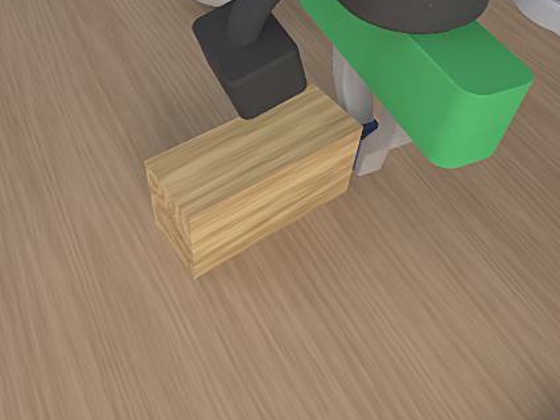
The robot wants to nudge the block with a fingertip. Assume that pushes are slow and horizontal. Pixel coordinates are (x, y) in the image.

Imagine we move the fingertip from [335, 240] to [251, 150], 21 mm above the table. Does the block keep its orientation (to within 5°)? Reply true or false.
false
